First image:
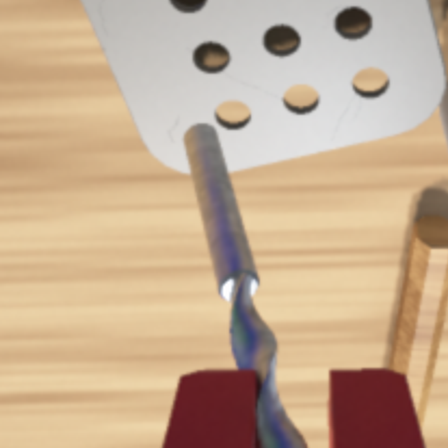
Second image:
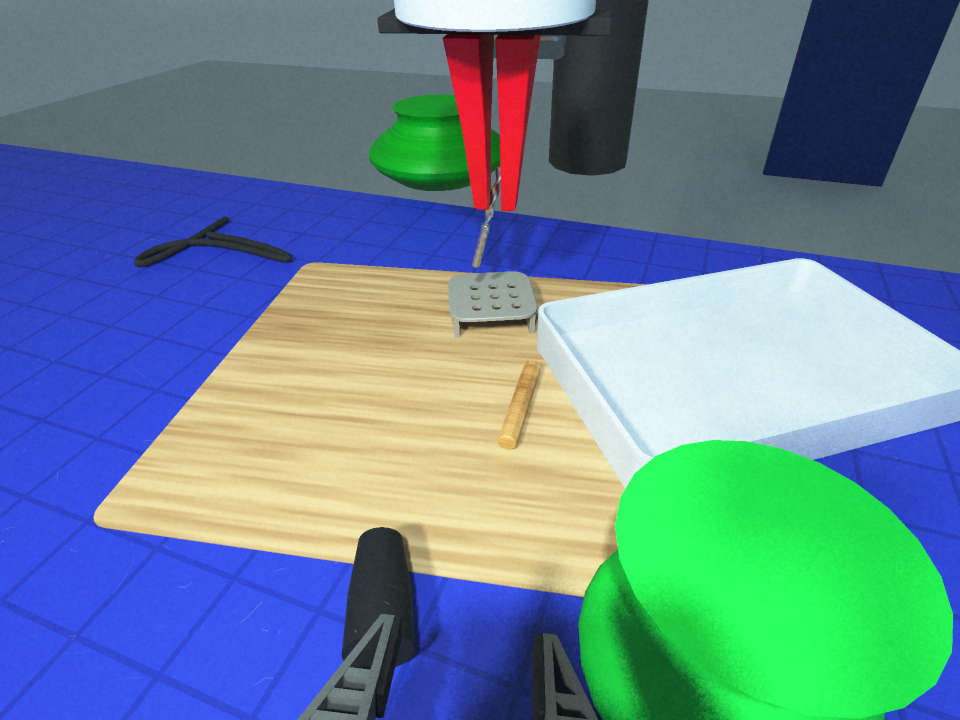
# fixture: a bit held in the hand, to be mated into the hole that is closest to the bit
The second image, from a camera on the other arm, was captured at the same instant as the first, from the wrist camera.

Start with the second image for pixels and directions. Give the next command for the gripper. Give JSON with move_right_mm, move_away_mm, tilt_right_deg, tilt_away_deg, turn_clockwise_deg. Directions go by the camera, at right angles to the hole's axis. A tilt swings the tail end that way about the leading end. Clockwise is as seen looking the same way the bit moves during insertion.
{"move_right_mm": -0.3, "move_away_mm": -1.0, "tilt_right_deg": -14, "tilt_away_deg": 3, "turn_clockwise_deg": 0}
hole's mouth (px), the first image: (211, 57)
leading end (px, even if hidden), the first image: (199, 135)
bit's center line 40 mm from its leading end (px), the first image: (270, 406)
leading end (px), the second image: (475, 265)
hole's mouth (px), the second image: (475, 297)
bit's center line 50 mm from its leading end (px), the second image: (497, 182)
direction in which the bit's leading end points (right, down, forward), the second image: [-0.22, 0.74, 0.64]
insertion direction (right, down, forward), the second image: [0.02, 0.79, 0.61]
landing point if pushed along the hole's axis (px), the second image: (476, 296)
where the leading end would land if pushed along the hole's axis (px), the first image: (211, 52)
